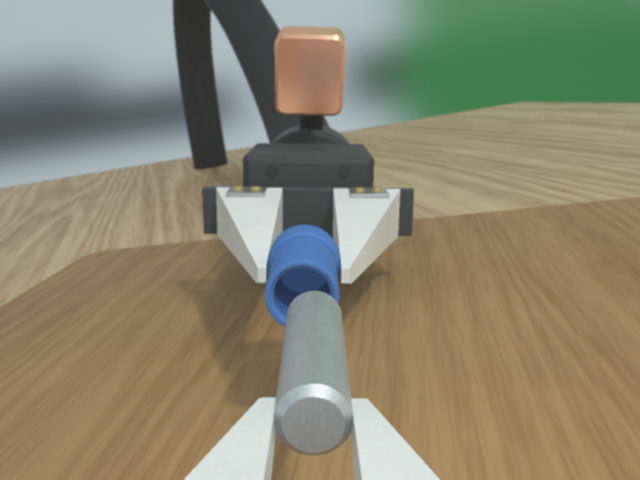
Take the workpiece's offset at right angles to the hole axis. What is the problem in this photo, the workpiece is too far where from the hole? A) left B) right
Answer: B

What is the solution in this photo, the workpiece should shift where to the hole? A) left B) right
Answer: A

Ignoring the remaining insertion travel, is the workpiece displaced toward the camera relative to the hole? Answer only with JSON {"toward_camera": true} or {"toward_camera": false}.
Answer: {"toward_camera": false}

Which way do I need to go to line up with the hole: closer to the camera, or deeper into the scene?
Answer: Closer to the camera.
